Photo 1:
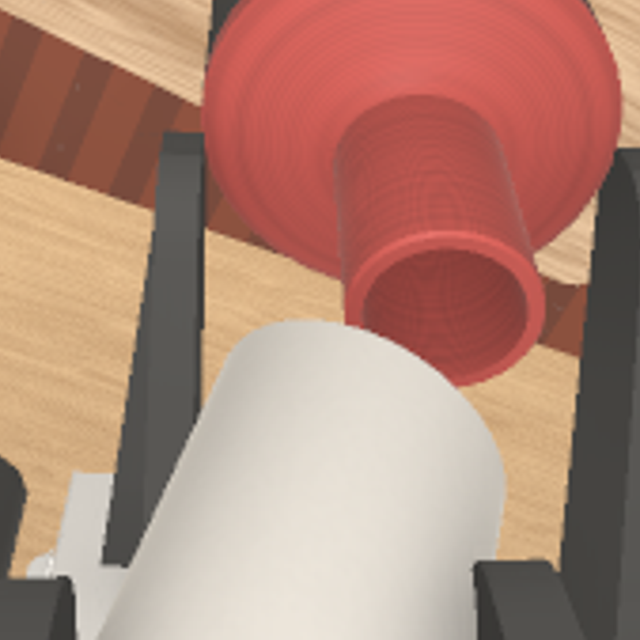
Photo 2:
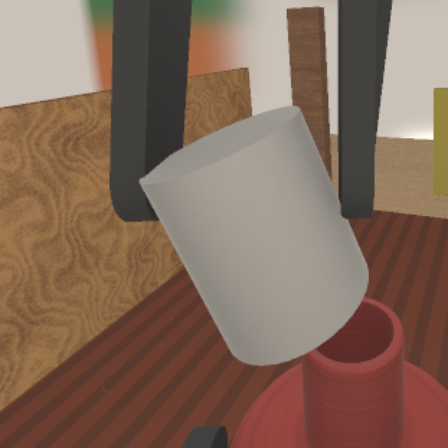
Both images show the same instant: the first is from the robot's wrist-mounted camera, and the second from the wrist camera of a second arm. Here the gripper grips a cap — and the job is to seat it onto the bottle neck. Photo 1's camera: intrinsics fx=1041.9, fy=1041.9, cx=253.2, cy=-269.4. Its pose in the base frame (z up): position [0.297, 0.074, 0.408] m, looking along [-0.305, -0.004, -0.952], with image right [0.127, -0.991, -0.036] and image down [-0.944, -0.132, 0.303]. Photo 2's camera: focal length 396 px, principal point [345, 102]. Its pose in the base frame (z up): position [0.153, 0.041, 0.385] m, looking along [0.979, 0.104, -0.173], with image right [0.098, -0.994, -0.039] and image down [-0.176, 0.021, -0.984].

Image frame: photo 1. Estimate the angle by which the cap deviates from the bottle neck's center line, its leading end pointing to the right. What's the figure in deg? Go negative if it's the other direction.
+20
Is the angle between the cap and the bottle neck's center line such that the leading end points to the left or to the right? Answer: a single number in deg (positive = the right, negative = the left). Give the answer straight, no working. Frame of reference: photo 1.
+20
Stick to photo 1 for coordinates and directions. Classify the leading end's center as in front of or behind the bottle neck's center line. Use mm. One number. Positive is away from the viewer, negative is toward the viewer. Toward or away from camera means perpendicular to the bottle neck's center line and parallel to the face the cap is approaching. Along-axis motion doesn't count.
+2.5
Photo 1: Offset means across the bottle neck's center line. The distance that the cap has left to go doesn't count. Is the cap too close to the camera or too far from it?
Too far
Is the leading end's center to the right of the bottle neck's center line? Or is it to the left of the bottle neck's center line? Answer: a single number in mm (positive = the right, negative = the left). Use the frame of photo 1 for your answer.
-9.3
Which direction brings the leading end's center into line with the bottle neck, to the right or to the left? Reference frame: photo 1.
Right
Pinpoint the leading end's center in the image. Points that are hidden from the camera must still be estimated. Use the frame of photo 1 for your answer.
[356, 437]
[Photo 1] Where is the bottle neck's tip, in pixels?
[445, 314]
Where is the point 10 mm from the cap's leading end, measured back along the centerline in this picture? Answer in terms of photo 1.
[320, 552]
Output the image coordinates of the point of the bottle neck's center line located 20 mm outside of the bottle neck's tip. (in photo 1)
[485, 535]
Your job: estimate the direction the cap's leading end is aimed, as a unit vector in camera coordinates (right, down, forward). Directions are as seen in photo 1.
[0.36, -0.31, 0.88]
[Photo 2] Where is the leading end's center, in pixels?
[299, 298]
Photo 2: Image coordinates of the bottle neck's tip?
[351, 328]
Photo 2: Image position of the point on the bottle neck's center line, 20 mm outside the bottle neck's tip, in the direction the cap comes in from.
[349, 228]
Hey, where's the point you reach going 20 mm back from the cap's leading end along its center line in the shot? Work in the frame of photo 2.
[250, 197]
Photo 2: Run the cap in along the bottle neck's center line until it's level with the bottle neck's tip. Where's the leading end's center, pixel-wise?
[301, 346]
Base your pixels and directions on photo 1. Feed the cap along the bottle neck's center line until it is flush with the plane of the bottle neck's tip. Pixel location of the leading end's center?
[349, 343]
